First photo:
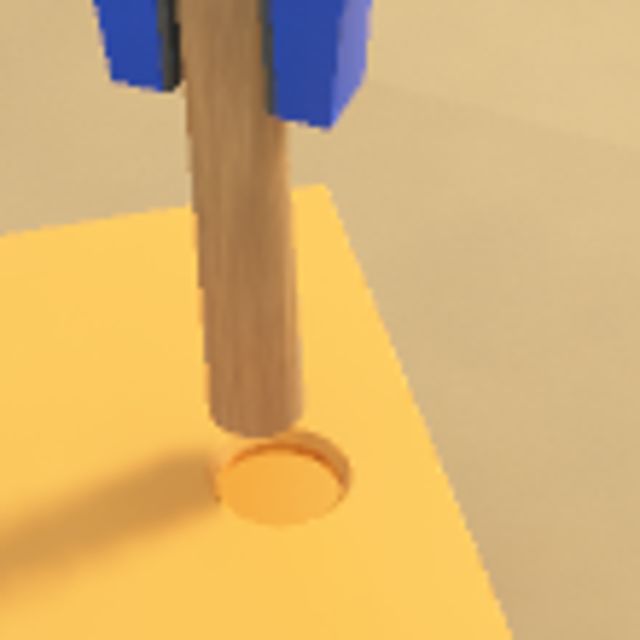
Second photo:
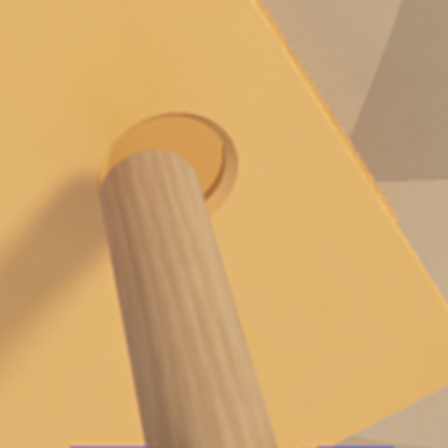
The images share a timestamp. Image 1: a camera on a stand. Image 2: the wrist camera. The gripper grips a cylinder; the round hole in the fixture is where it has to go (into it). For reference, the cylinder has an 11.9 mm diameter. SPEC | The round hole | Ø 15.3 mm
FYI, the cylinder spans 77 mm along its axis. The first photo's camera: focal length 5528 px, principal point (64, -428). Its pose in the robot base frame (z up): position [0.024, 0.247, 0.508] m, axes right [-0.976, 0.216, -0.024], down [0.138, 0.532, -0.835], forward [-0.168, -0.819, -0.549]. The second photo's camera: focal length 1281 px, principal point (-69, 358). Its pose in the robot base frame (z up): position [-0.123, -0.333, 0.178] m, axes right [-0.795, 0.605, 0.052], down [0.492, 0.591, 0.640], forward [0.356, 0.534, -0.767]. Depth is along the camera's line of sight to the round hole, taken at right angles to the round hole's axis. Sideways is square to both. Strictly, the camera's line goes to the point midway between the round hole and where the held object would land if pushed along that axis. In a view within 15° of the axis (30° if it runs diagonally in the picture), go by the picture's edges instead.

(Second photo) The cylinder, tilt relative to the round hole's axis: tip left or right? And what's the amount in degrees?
3° right
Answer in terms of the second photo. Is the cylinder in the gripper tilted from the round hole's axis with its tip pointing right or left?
Right
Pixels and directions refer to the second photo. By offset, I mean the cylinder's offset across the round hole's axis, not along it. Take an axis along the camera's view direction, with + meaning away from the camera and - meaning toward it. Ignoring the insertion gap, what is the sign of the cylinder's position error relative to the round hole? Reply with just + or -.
-
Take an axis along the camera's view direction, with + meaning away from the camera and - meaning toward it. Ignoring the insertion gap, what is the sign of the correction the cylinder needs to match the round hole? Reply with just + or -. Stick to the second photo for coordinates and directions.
+
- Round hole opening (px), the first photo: (279, 476)
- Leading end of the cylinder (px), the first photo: (257, 415)
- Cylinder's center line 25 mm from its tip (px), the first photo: (246, 258)
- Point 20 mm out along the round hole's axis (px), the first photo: (278, 353)
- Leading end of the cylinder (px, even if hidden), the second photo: (147, 185)
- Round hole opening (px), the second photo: (167, 175)
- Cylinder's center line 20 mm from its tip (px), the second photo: (171, 285)
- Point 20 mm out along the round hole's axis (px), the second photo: (201, 269)
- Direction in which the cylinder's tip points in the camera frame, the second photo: [0.00, -0.64, 0.77]
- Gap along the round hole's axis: 6.4 mm
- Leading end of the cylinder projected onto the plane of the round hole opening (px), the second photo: (138, 158)
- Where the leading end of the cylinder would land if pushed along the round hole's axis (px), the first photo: (257, 454)
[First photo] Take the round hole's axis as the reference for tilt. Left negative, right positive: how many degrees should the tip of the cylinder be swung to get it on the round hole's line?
-3°
